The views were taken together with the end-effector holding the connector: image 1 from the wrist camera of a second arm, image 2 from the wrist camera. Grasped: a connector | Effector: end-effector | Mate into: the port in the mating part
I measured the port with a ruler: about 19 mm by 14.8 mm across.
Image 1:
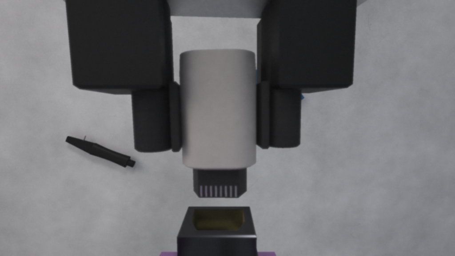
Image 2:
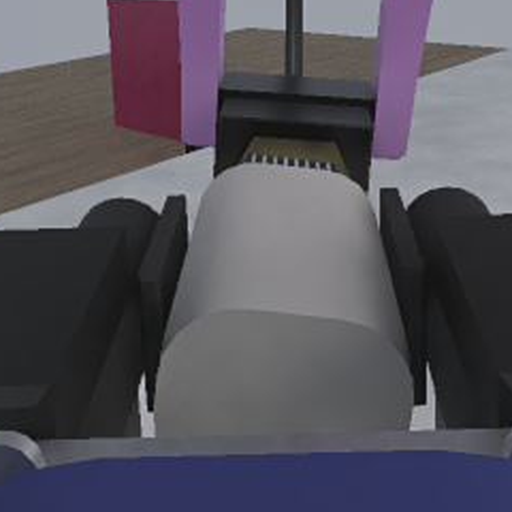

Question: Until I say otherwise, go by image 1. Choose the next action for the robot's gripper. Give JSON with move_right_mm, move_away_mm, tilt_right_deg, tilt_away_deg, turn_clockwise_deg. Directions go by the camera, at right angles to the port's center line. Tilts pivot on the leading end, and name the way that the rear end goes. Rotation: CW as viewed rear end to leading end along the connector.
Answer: {"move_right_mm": -0.9, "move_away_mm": 1.5, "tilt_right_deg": 1, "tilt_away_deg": -1, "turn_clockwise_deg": -3}
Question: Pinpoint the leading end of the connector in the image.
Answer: (220, 190)
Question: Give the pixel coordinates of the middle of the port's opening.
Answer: (218, 219)
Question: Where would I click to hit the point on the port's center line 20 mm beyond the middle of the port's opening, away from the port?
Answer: (217, 165)
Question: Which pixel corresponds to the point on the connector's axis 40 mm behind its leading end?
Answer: (218, 72)
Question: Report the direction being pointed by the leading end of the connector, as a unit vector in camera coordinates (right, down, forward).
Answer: [0.01, 0.99, 0.11]
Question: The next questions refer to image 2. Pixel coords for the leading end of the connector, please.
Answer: (285, 201)
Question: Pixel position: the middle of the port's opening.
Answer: (291, 182)
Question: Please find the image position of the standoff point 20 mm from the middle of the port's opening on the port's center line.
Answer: (290, 237)
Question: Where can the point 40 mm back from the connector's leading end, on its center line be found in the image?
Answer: (283, 374)
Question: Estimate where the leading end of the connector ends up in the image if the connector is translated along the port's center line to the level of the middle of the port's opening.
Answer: (286, 173)
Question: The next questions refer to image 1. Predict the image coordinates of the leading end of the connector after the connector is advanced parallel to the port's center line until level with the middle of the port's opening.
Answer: (220, 221)
